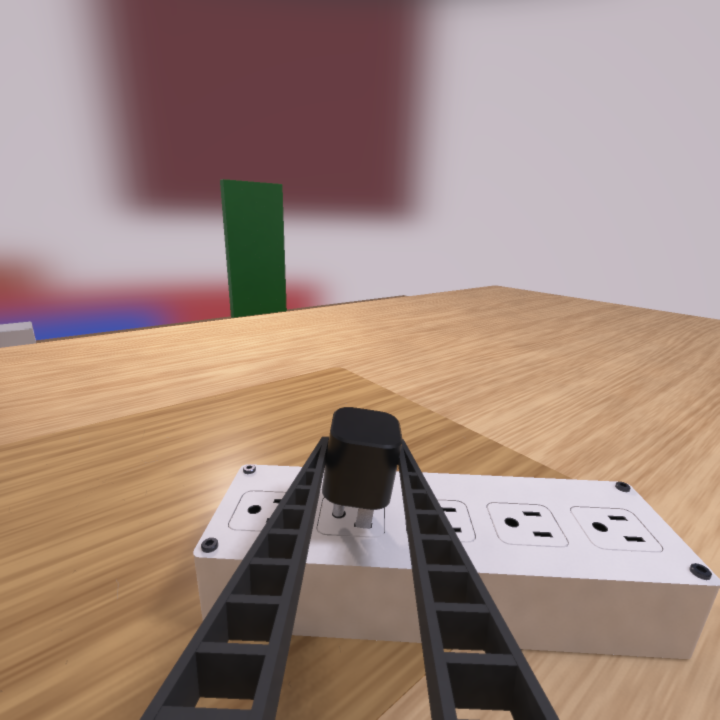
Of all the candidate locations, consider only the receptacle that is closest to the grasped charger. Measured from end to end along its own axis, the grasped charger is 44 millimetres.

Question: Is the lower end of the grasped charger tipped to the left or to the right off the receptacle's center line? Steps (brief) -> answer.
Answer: Lower end at (351, 515)
30 mm back along its center line: (361, 455)
If it were straight, that would be at (352, 455)
The difference has a component of 9.2 px to the right
At about 2.45 px/mm, that's 9.2 / 2.45 = 3.8 mm
Its rear end leans asin(3.8 / 30) = 7° that way, so its lower end points to the left
=> left
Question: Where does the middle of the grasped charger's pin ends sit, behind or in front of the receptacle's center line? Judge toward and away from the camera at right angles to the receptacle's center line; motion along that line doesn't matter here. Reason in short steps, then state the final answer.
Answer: Lower end at (351, 515), receptacle at (352, 514)
Gap along the axis ≈ 3.1 mm
Pushed straight in, it lands at (351, 521)
Its miss has a component of 7.1 px toward the viewer
Scale that way ≈ 1.58 px/mm
Offset = 7.1 / 1.58 = 4.5 mm
=> in front
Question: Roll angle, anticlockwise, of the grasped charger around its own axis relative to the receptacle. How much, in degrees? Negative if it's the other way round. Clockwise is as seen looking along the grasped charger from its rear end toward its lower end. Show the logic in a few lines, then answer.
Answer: Across its lower end, its midline runs from (332, 513) to (369, 518)
Matched to the receptacle, that would run from (332, 512) to (369, 518)
So it's rolled about 1° anticlockwise
=> 1
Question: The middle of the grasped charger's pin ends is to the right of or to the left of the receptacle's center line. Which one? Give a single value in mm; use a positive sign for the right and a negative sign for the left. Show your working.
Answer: Lower end at (351, 515), receptacle at (352, 514)
Gap along the axis ≈ 3.1 mm
Pushed straight in, it lands at (351, 521)
Its miss has a component of 0.9 px to the left
Scale that way ≈ 2.28 px/mm
Offset = 0.9 / 2.28 = 0.4 mm
=> -0.4
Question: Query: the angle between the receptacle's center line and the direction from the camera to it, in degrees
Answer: 50
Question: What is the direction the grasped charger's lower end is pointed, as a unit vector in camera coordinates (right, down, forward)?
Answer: [-0.15, 0.94, 0.31]
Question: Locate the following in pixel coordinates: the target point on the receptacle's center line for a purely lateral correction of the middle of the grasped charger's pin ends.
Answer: (352, 508)
